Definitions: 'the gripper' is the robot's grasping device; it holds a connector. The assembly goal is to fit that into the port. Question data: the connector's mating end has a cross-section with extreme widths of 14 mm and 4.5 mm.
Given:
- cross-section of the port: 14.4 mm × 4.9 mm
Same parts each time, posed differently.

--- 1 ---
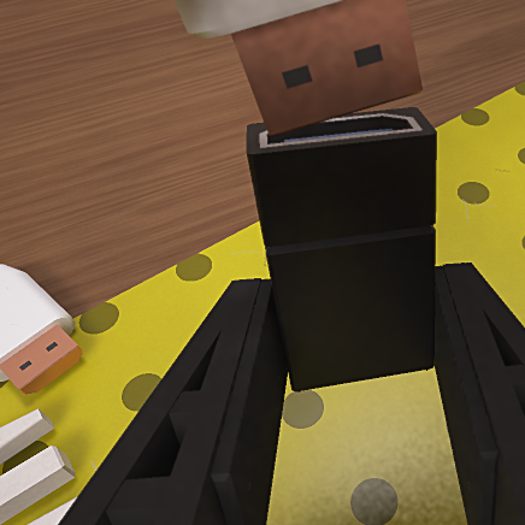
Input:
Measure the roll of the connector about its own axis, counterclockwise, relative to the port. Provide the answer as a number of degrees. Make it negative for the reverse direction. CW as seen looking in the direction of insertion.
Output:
-1.6
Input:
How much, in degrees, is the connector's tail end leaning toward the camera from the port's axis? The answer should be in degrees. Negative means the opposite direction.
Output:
1.2
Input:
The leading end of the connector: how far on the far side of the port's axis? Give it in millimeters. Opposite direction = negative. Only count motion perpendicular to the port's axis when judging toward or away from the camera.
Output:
-5.0
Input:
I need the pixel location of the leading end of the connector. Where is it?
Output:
(343, 107)

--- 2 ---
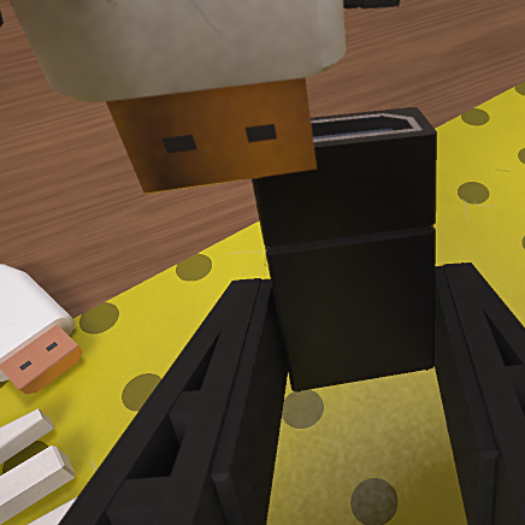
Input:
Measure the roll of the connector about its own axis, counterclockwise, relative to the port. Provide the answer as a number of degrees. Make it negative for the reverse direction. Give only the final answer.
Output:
1.0
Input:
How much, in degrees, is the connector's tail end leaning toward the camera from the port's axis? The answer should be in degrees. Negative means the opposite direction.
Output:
13.4
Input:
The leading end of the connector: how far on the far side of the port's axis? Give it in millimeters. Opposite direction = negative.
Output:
-9.2
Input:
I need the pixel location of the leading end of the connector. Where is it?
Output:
(231, 167)

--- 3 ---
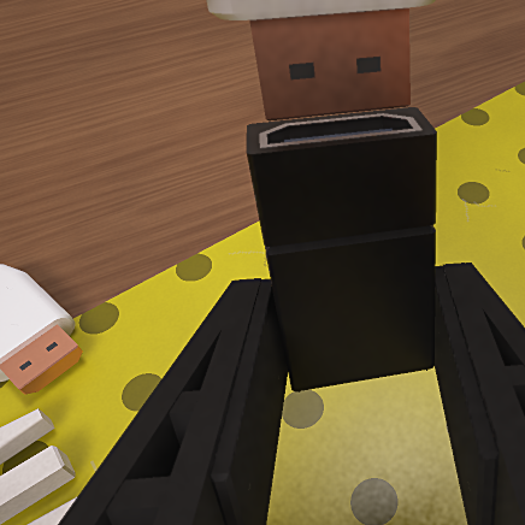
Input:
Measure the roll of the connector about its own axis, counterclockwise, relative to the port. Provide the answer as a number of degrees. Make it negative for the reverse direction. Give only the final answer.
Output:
0.0
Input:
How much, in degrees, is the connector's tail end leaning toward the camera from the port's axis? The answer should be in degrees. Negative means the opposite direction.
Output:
0.0
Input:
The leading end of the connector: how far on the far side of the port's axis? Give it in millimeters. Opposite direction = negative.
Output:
0.0
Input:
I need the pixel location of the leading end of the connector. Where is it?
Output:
(336, 107)
